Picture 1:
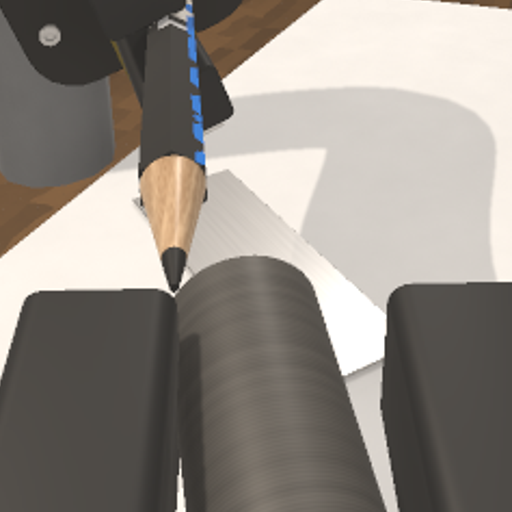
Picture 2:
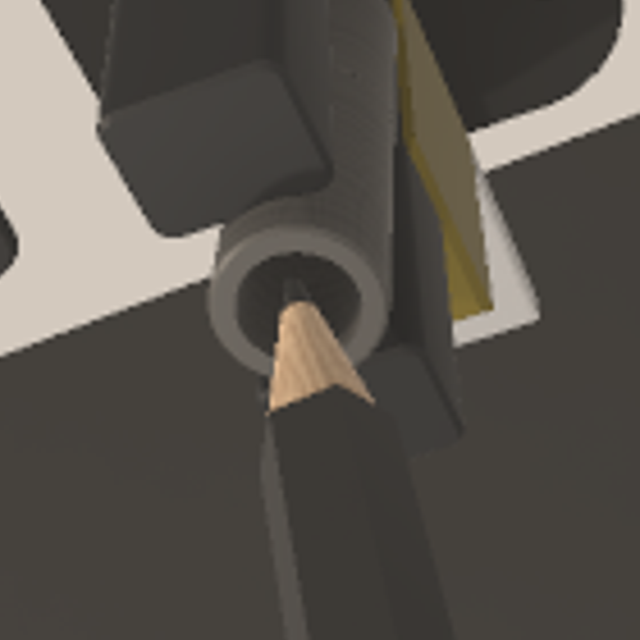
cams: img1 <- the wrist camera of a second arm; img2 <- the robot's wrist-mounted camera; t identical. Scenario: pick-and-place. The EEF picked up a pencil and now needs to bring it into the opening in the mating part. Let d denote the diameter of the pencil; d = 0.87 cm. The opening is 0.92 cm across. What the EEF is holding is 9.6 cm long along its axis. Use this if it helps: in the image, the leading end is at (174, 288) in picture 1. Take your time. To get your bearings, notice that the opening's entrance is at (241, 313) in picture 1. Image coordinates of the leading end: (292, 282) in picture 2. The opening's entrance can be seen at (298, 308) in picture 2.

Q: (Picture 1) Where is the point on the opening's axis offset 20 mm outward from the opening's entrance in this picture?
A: (211, 172)
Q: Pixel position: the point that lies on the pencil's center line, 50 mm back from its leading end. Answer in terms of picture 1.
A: (172, 79)
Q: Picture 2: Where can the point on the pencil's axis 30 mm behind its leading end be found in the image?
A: (352, 561)
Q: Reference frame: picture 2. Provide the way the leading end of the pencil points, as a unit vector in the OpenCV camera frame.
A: [-0.20, -0.54, 0.82]
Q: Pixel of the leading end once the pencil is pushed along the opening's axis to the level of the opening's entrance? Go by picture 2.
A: (297, 238)
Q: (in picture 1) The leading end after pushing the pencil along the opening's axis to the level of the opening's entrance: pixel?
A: (181, 341)
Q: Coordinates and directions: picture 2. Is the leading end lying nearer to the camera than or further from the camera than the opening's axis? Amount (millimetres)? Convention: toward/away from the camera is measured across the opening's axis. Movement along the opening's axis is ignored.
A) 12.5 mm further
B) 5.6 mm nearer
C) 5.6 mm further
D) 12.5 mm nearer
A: B
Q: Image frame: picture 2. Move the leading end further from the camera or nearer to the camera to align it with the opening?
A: Further
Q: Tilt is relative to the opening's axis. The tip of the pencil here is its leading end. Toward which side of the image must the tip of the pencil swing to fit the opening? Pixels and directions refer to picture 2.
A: Right
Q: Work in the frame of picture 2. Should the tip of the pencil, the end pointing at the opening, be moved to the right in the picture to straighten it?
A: Yes
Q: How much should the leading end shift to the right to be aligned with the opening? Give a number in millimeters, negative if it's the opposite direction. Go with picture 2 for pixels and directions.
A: 0.6
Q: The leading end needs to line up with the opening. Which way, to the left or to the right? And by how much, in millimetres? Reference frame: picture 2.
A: Right, 0.6 mm
